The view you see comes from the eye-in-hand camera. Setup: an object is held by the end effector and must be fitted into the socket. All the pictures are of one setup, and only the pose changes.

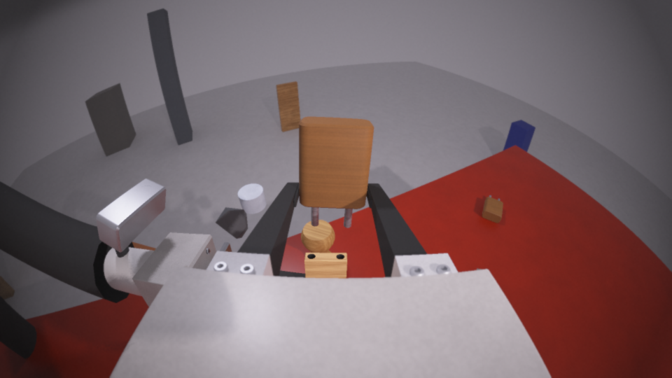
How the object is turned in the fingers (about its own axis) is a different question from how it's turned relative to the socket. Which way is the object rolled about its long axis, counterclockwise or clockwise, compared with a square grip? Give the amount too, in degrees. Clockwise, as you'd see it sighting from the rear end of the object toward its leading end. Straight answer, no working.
0°
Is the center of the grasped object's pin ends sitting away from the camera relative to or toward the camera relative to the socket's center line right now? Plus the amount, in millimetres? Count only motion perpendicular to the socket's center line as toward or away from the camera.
Toward, 4 mm
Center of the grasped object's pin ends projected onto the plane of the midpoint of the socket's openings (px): [330, 260]

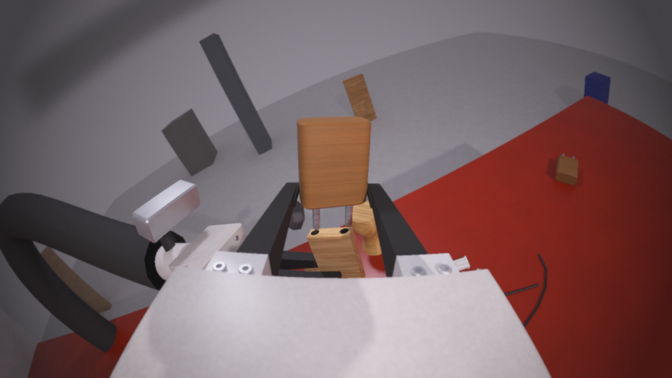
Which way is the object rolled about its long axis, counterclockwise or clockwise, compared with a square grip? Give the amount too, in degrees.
Counterclockwise, 14°
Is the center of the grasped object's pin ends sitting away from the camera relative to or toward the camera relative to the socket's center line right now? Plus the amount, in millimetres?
Toward, 3 mm
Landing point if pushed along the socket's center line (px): [334, 232]

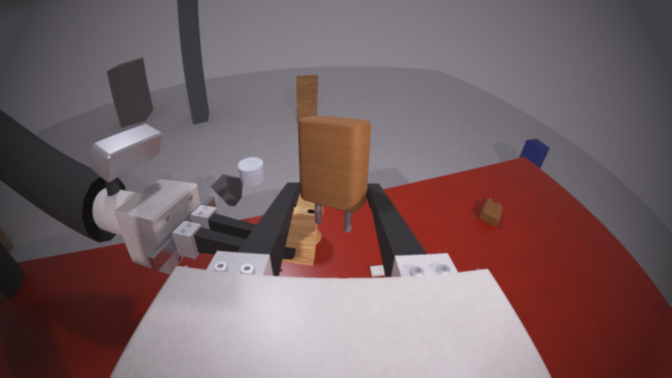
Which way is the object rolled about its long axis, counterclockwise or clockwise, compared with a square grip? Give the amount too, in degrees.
Clockwise, 28°
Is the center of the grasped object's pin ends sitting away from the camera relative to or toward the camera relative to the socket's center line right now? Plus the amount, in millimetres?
Toward, 19 mm
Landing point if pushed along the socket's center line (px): [332, 228]

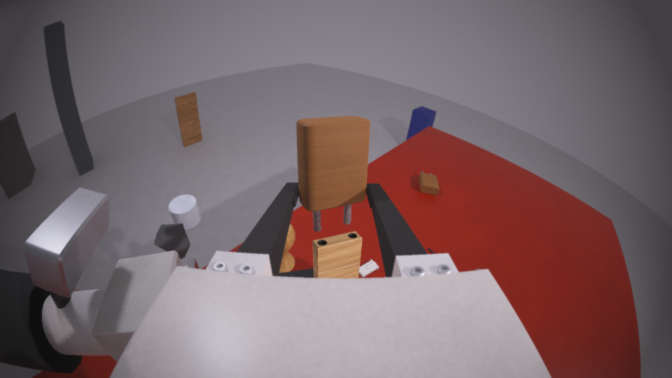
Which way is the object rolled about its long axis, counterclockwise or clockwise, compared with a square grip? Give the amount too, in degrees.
Counterclockwise, 25°
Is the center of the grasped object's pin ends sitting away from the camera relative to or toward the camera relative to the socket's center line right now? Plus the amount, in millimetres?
Away, 6 mm
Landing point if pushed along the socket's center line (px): [332, 233]

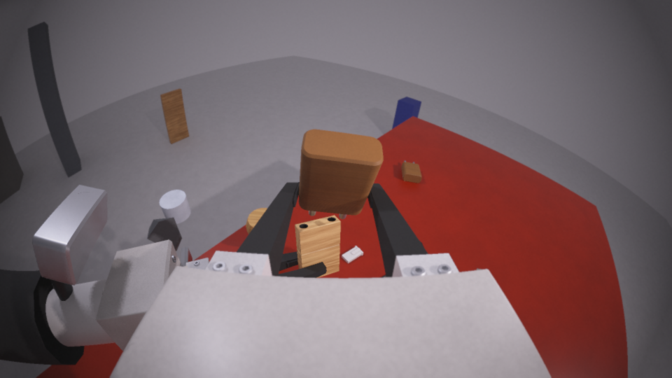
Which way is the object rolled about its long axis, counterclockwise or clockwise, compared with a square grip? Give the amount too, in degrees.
Clockwise, 2°
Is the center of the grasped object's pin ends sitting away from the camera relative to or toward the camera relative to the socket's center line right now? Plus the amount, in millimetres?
Away, 3 mm
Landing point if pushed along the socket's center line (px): [327, 220]
